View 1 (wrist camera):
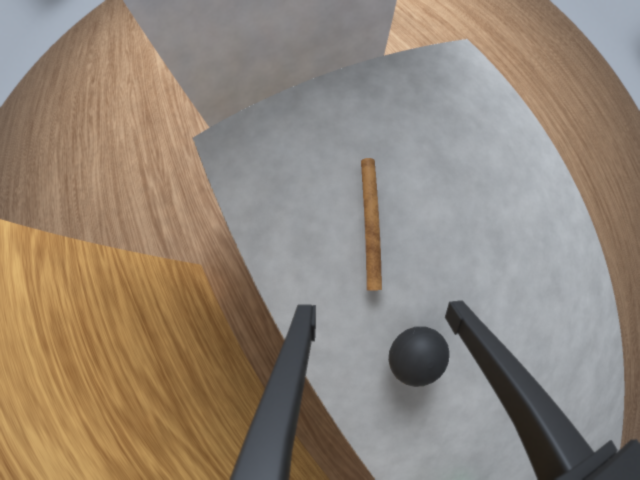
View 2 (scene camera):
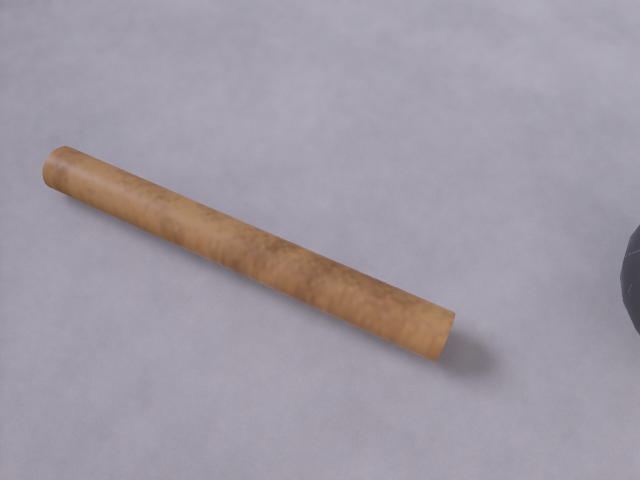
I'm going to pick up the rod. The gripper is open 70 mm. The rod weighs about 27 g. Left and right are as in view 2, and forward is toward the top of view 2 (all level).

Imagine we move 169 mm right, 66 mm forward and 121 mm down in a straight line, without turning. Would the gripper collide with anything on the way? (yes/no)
no
